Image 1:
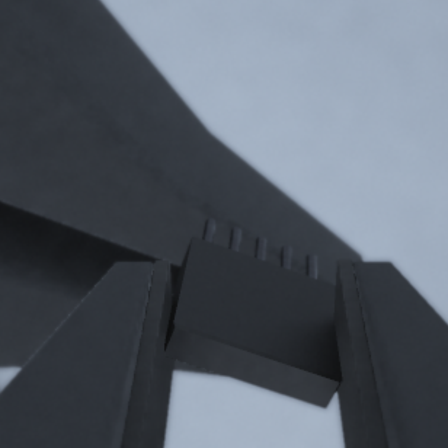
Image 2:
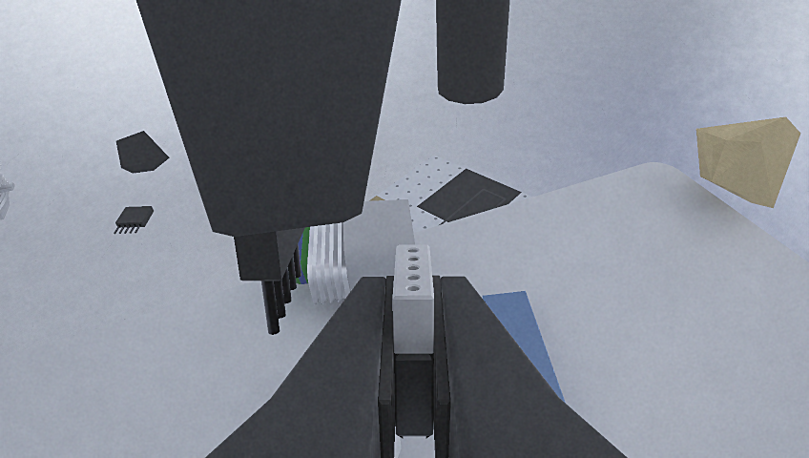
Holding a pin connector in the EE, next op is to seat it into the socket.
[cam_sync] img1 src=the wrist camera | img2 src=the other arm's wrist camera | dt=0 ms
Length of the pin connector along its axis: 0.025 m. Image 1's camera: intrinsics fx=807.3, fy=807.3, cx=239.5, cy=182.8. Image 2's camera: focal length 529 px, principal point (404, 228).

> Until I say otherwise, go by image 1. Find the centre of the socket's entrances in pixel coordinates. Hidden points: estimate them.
(296, 355)

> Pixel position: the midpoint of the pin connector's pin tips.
(261, 240)

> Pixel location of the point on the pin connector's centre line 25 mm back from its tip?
(251, 368)

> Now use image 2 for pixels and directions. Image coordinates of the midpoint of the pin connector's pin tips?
(286, 301)

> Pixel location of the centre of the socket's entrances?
(413, 267)

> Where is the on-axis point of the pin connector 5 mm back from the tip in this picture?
(282, 266)

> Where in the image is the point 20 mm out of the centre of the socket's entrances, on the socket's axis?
(412, 134)

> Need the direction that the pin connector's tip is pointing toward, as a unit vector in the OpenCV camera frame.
[0.02, 0.92, 0.39]

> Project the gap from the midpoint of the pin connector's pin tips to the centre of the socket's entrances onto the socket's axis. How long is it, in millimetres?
0.6 mm

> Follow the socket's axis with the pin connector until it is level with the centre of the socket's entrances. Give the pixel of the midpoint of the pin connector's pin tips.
(286, 304)

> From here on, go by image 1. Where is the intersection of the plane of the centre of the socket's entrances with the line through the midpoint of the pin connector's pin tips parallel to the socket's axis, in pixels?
(261, 238)

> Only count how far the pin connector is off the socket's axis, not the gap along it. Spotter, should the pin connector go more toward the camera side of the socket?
No

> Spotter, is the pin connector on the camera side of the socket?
Yes

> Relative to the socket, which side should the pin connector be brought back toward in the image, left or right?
Right

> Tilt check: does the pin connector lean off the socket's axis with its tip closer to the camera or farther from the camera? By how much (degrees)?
Farther, 1°

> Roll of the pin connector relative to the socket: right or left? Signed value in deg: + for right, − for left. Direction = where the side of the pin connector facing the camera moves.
-1

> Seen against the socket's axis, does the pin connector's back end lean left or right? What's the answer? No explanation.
Left

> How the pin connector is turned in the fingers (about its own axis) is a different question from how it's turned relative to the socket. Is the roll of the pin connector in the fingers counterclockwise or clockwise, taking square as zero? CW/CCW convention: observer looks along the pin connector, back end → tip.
Clockwise
